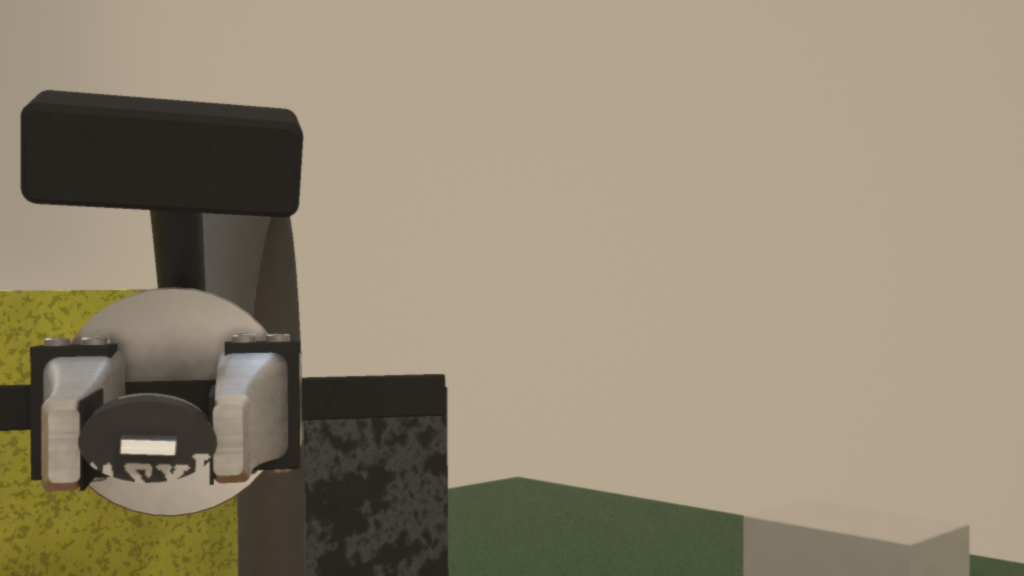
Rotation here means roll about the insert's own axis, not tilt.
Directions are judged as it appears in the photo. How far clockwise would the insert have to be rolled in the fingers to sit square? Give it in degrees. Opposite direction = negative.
-5

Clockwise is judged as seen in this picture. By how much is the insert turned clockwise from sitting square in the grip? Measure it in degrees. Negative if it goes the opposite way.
5

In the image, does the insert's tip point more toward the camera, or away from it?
toward

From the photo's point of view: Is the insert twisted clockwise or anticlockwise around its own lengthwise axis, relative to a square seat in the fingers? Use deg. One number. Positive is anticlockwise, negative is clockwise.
-5
